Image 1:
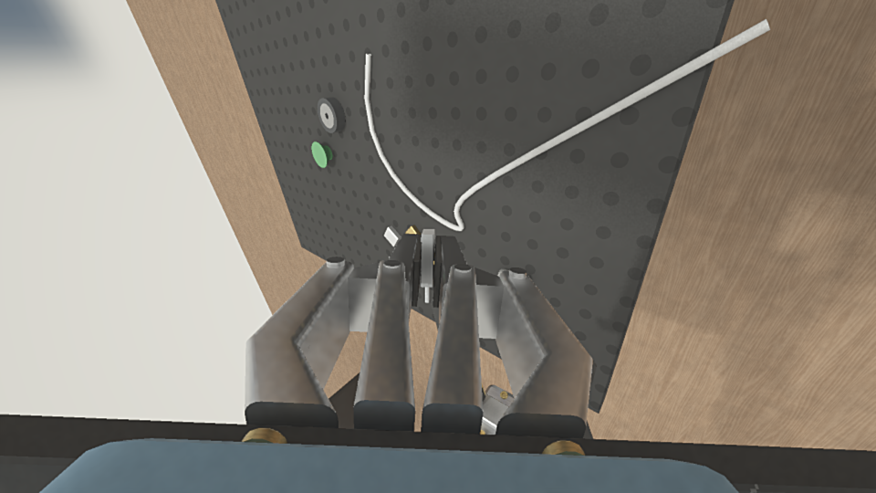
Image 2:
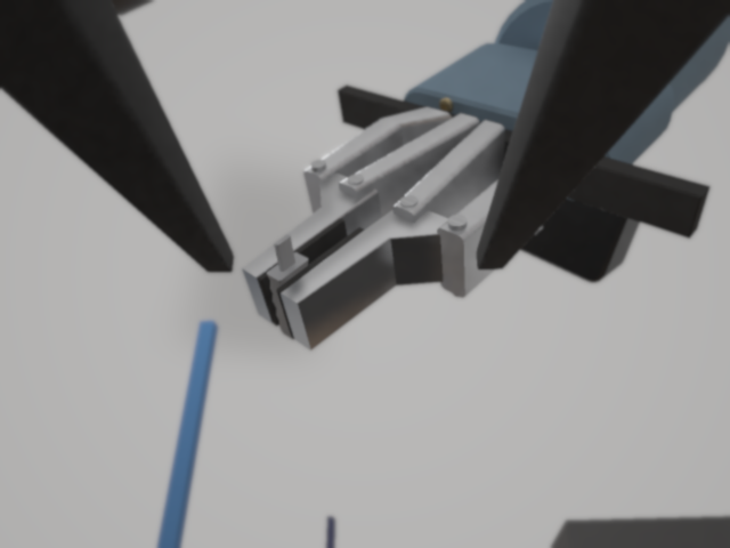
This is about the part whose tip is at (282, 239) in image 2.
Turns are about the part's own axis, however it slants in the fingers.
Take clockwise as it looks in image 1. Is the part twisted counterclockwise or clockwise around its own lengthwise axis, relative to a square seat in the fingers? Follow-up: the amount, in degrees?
3 deg clockwise
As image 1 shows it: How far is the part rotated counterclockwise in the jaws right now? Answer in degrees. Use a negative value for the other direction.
-3
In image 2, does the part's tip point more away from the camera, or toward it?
Toward
